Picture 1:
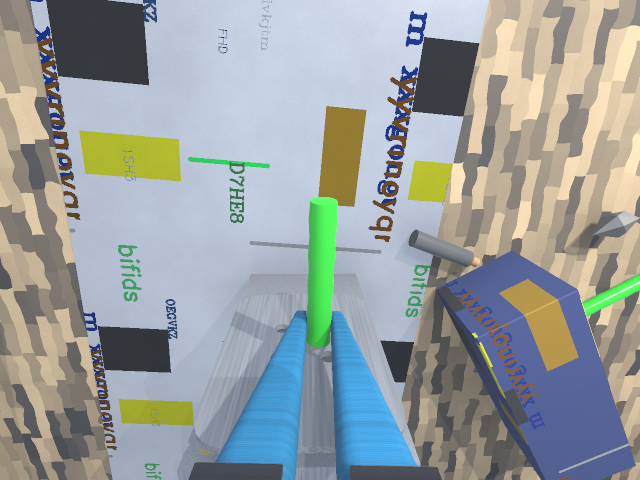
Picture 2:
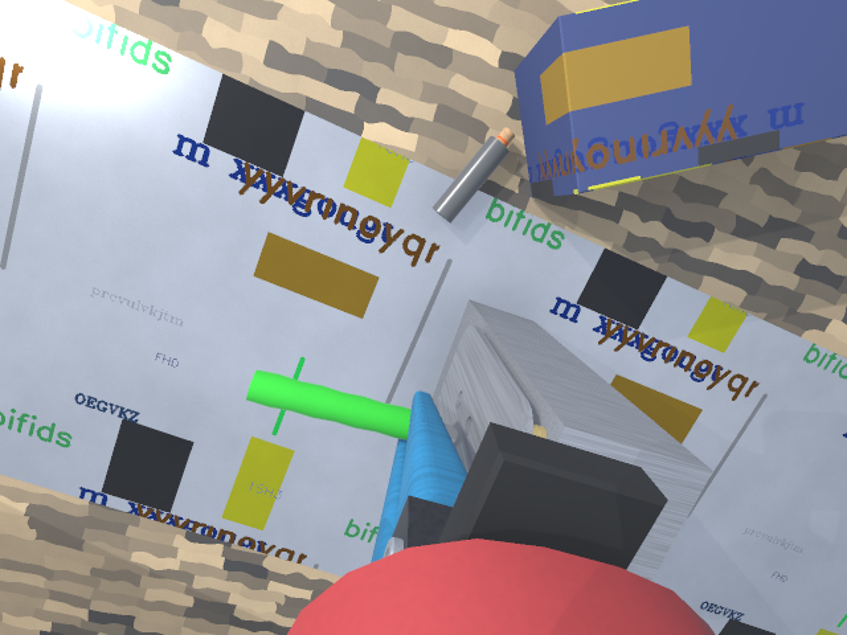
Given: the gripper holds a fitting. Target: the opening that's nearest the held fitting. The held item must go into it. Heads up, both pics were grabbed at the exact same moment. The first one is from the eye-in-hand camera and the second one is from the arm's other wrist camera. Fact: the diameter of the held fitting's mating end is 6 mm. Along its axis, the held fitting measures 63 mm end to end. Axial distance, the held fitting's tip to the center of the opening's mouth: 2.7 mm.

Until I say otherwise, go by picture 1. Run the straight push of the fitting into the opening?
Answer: Not yet. Swing the fitting's tail end 5° further from the camera, pivoting on its leading end. Move the fitting 4 mm to the right and 1 mm further from the camera. Then push it straight in.
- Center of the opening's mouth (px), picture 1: (327, 356)
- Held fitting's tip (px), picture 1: (317, 351)
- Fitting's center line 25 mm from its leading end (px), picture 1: (319, 299)
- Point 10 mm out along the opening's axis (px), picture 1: (328, 335)
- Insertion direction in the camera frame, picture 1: [-0.02, 0.94, 0.33]
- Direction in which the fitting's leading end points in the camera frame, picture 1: [-0.03, 0.91, 0.41]
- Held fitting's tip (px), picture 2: (455, 436)
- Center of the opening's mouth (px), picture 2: (467, 426)
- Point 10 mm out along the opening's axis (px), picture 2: (437, 418)
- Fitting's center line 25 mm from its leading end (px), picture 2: (380, 417)
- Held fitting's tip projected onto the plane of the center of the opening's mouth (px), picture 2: (463, 438)
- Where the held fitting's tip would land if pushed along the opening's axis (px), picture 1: (317, 357)
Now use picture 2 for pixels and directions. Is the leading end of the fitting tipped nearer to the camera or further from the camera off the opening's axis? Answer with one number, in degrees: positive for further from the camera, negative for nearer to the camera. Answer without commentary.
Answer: +5
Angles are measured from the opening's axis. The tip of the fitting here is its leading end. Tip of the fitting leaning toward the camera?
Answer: No
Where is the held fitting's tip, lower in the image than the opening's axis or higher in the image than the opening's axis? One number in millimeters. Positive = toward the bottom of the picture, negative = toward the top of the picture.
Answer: +4
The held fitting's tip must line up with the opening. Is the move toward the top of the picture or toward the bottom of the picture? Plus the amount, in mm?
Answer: 4 mm up
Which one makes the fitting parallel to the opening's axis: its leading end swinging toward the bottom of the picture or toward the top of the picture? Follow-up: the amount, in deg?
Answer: 2° down
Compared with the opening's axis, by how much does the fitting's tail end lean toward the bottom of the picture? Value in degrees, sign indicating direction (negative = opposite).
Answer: +2
